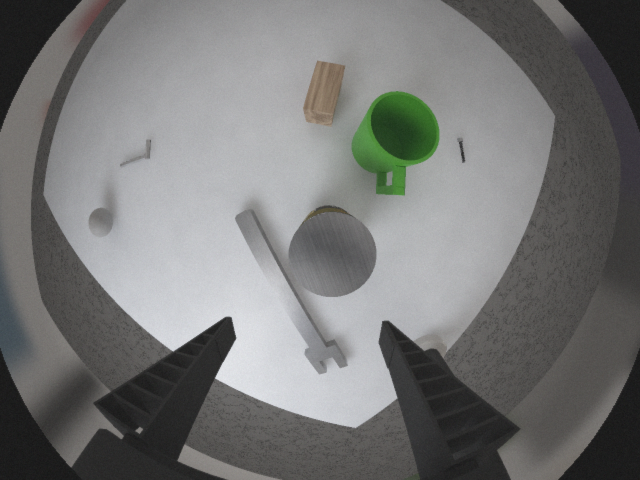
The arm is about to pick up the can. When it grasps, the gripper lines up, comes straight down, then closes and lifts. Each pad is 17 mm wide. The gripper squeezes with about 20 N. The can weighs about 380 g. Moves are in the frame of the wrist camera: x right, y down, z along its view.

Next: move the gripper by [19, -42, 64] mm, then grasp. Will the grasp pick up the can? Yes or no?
Yes

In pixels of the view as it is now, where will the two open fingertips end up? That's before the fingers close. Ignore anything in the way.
[279, 255] and [382, 255]

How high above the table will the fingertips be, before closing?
103 mm
